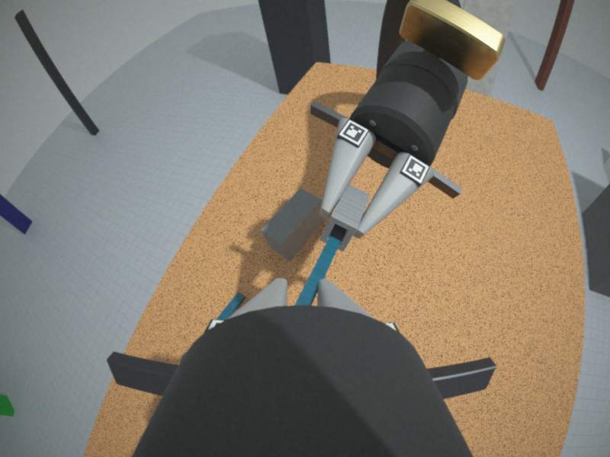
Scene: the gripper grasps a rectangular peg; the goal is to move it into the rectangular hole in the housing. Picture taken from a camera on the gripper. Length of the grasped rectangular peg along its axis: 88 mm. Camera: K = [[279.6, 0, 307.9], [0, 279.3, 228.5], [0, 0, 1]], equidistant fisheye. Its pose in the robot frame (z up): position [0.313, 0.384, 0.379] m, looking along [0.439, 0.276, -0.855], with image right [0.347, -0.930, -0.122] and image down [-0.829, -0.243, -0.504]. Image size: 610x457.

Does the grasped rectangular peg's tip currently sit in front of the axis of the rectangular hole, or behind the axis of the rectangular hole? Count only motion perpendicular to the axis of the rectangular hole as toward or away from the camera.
behind
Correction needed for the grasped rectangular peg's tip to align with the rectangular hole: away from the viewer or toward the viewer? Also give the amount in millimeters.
2 mm toward
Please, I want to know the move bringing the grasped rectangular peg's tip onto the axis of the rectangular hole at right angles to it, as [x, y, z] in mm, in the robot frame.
[0.6, -0.9, 1.6]
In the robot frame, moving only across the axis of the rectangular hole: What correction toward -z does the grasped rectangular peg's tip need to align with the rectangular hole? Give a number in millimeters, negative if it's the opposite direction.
-2
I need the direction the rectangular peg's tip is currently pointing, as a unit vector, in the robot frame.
[0.94, 0.00, -0.34]
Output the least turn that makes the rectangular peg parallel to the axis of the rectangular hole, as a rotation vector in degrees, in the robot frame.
[0, 0, 0]
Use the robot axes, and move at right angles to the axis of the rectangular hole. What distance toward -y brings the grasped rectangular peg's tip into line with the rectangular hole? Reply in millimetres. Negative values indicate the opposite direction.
1
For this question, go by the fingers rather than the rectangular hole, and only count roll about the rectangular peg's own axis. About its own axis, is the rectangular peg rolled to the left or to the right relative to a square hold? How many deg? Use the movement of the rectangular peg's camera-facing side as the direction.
15 degrees right
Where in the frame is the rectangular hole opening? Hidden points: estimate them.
(337, 234)
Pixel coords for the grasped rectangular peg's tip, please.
(332, 244)
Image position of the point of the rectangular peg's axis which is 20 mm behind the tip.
(320, 268)
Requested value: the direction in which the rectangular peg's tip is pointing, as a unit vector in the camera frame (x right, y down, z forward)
[0.37, -0.61, 0.71]
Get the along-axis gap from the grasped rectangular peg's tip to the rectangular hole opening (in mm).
8
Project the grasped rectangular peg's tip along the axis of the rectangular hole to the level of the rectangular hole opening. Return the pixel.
(335, 236)
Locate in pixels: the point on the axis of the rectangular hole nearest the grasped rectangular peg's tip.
(333, 243)
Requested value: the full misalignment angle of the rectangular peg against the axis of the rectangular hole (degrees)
0
